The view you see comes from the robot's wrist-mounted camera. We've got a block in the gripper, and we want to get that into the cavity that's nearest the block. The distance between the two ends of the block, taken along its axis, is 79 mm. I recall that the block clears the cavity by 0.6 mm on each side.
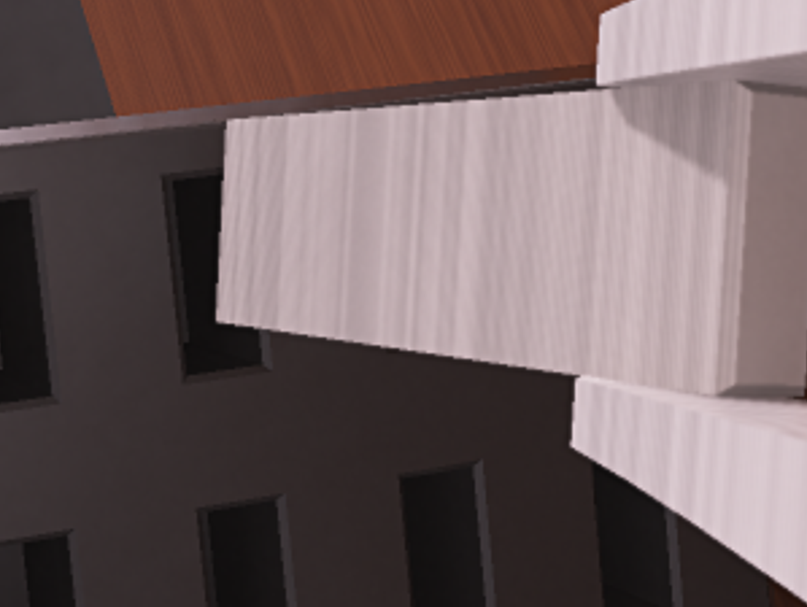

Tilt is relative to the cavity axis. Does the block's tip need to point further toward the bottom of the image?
No
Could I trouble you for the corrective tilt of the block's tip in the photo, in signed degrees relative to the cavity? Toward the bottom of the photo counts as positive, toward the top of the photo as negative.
-2°
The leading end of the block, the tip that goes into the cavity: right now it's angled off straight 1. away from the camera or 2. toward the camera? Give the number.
2
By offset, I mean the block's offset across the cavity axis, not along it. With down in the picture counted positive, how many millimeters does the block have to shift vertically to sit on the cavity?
6.9 mm
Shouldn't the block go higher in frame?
No
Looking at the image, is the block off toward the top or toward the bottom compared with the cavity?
It's off toward the top of the image.
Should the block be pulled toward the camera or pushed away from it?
pushed
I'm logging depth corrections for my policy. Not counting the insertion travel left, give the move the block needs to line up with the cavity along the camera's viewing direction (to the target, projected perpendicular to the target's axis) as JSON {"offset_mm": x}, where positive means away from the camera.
{"offset_mm": 1.3}
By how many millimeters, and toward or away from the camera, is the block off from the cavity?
1.3 mm toward the camera.
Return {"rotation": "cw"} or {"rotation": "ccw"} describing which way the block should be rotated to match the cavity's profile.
{"rotation": "ccw"}
